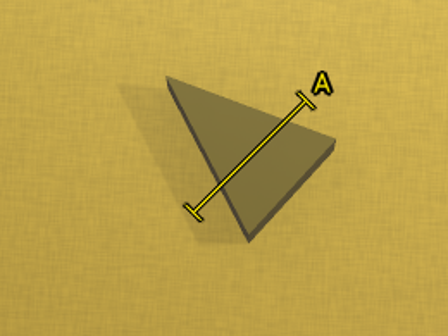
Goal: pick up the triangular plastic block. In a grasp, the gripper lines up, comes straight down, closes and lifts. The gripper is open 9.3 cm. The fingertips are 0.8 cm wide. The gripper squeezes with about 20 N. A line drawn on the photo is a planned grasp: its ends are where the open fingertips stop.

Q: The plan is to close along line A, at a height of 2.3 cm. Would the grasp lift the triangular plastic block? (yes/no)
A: yes
